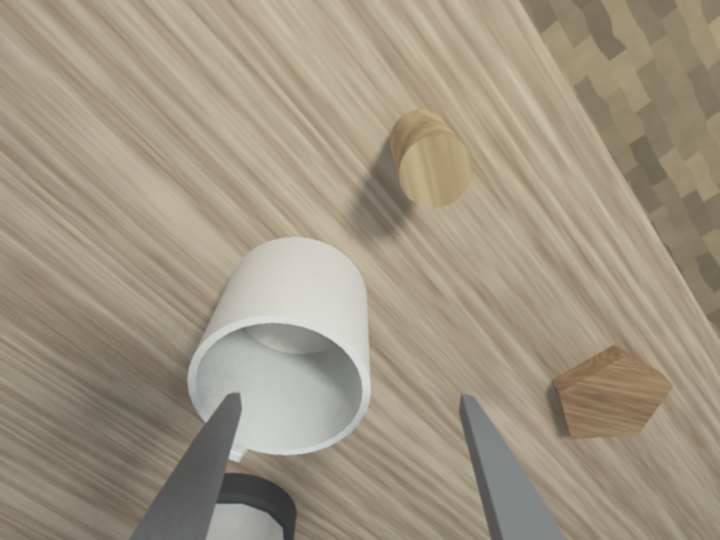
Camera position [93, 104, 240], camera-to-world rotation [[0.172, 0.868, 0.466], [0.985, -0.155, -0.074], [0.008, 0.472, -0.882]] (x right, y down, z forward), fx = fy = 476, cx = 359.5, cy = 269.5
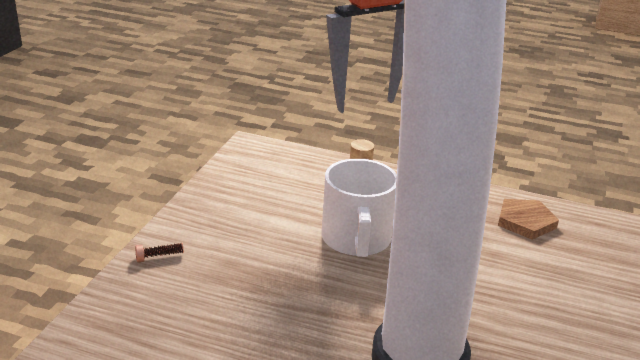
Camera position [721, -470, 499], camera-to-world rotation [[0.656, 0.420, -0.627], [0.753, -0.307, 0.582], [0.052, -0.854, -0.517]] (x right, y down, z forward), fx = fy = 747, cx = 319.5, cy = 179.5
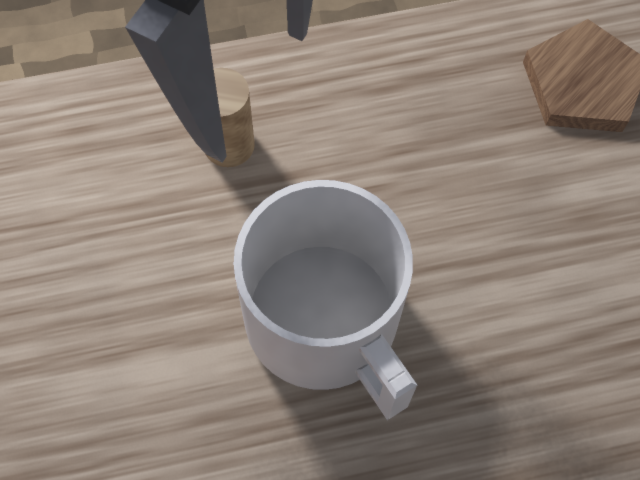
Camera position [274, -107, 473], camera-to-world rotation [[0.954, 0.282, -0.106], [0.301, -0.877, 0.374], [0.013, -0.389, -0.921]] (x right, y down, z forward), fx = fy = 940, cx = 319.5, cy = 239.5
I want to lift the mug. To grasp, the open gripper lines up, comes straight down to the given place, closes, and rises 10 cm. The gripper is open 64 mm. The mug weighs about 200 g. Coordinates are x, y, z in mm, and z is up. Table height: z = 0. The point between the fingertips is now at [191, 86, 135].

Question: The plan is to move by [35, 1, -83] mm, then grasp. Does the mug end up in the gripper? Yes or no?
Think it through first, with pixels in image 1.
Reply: Open fingertips: [301, 331] and [434, 332]
Their height above the table: 52 mm
Way in: clear.
The fingers overlap it by 25 mm from their tips.
Width at the pads: 6 mm
Once gripped, the pads press on it about 5° from head-on.
Weight: about 200 g
Center of mass: [287, 339], 44 mm horizontally from the middle of where it's gripped
The pads can hold that.
Answer: Yes
